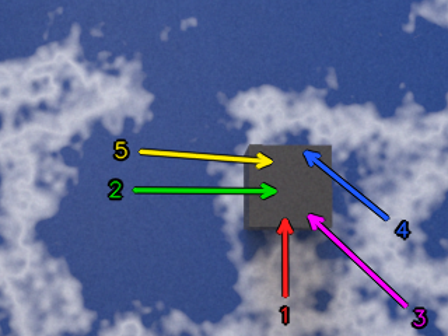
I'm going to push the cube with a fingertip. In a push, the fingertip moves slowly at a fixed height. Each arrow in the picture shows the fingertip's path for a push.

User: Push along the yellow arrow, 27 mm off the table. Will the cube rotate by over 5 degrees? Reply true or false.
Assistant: true
